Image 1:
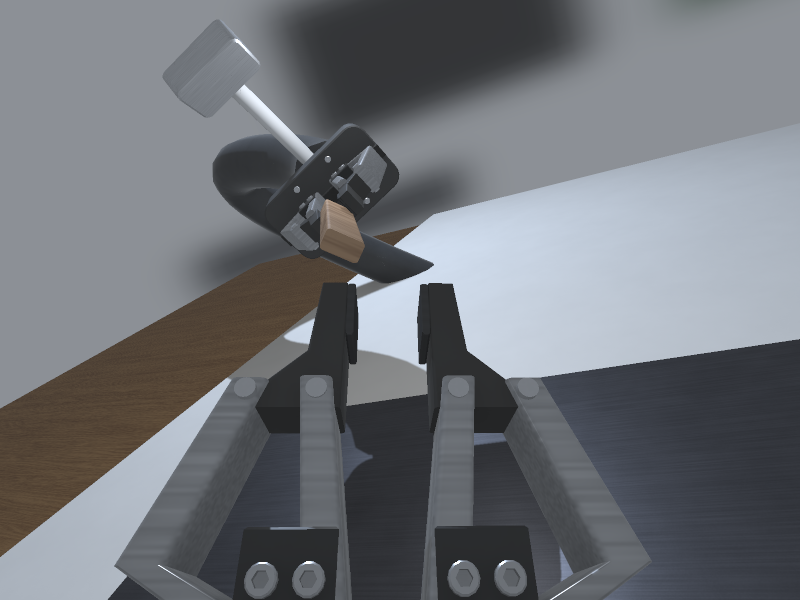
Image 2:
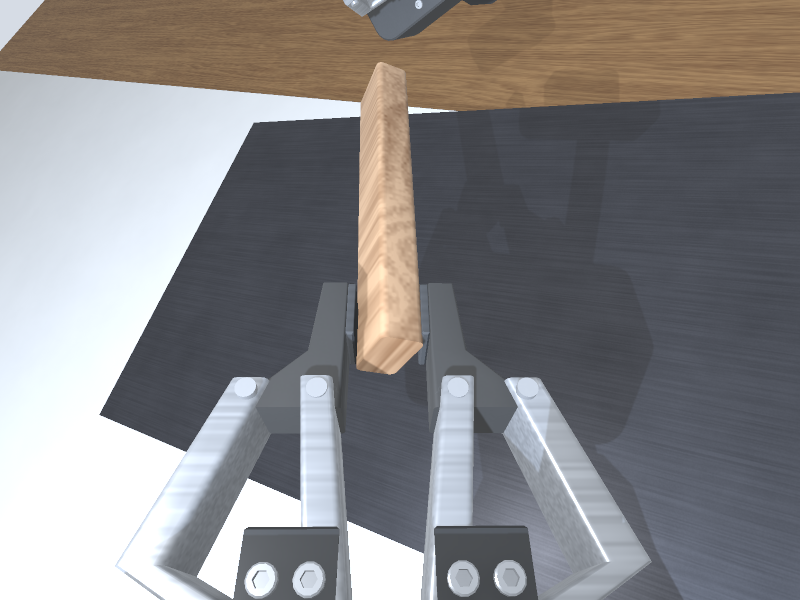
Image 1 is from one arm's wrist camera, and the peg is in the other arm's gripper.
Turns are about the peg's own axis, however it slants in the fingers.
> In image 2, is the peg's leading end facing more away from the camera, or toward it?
Away

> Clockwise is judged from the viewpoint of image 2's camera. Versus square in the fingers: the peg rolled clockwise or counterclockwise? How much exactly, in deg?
22° clockwise
